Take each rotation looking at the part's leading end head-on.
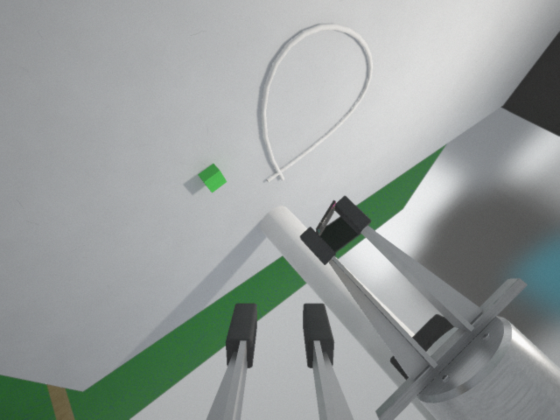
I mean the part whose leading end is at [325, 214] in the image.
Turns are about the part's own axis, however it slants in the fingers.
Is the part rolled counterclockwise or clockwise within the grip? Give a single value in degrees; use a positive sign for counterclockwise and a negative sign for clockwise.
+16.2
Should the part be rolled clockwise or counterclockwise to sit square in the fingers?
clockwise
